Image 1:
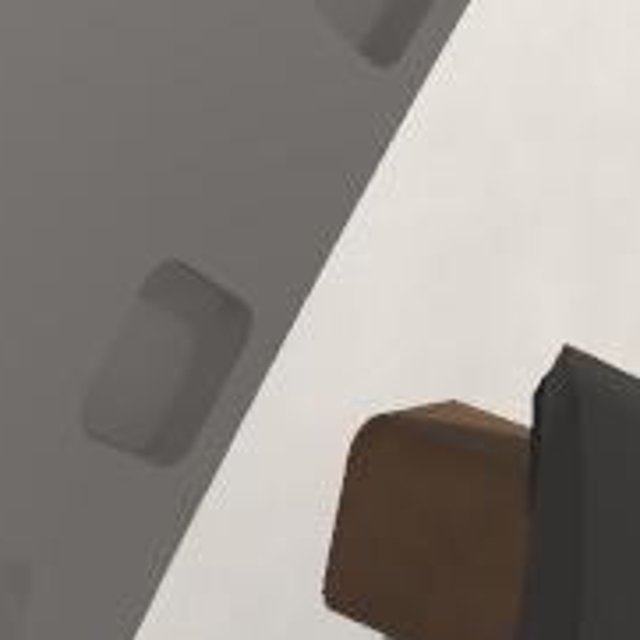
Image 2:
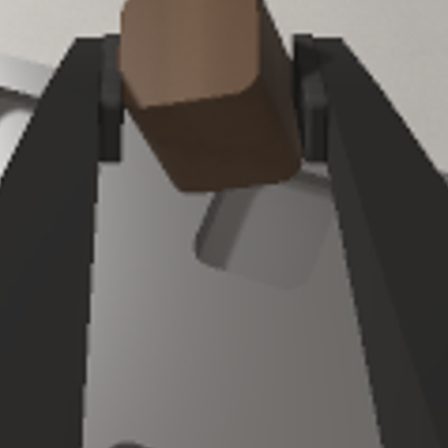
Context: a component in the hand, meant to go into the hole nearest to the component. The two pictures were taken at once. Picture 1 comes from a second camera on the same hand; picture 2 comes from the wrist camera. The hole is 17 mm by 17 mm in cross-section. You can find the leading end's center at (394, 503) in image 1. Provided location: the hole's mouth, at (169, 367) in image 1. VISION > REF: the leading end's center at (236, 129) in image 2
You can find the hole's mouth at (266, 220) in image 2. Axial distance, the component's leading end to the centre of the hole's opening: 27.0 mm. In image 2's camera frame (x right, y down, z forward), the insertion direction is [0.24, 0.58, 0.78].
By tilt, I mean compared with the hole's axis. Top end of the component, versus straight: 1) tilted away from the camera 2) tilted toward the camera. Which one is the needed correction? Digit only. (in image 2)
2
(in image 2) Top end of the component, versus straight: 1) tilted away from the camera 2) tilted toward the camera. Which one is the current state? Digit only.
1
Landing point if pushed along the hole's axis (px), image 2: (275, 224)
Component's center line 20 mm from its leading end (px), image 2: (188, 40)
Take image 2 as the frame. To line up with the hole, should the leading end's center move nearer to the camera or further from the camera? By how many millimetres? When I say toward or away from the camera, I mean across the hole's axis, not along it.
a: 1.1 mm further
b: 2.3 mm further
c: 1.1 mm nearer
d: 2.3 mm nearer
a
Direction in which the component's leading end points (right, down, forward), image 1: [-0.86, -0.33, 0.39]
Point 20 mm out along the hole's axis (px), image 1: (337, 454)
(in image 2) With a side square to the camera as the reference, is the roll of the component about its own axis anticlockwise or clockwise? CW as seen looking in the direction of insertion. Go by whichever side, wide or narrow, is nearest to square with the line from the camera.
Clockwise
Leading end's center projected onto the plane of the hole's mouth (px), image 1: (161, 380)
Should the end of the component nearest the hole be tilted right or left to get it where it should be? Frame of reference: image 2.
left
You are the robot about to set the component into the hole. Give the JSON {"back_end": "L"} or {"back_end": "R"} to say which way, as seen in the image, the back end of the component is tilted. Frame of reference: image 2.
{"back_end": "L"}
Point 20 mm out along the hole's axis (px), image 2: (237, 152)
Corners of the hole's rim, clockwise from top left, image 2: (232, 150), (346, 182), (303, 295), (186, 259)
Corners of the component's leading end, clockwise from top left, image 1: (353, 417), (468, 395), (429, 577), (315, 618)
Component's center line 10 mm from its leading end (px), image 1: (498, 545)
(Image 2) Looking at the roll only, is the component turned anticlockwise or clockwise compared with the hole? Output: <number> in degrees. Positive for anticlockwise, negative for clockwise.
+22.8
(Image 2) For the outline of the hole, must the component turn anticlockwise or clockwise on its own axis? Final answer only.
Clockwise
